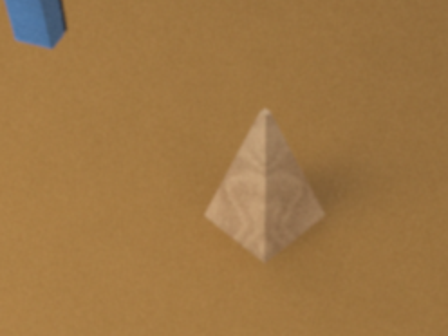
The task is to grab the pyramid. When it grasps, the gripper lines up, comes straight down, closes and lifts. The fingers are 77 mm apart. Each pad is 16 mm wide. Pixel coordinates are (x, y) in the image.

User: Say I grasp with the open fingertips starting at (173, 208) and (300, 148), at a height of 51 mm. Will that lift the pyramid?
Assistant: Yes
